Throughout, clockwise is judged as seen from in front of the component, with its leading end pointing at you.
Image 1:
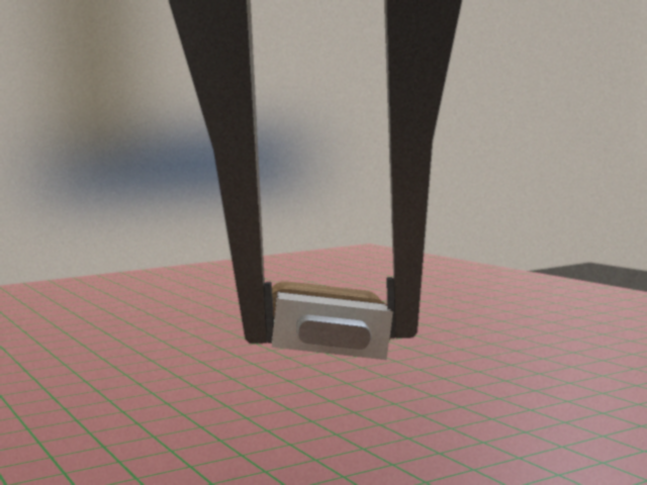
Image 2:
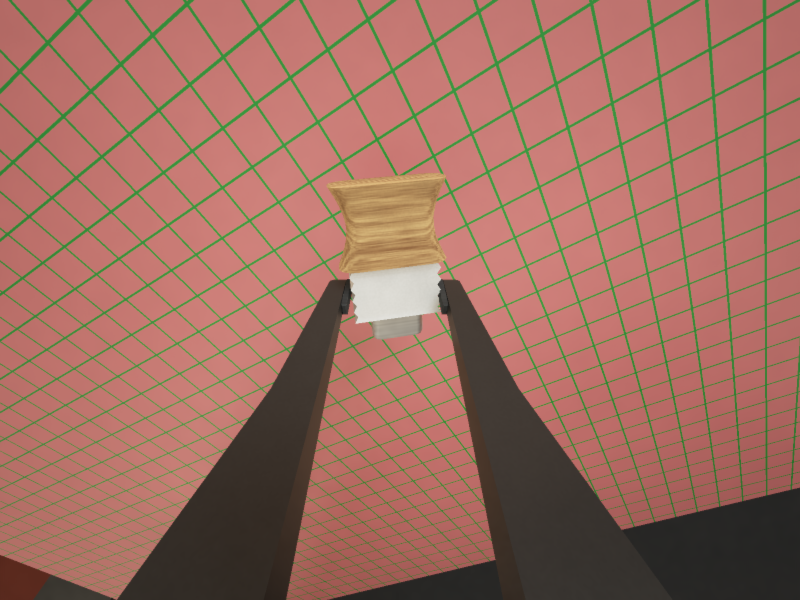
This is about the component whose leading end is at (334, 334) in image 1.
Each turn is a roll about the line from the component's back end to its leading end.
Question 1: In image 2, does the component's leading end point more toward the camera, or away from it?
Away
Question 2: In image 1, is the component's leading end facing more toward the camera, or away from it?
Toward
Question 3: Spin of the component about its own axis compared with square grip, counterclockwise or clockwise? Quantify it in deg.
9° clockwise
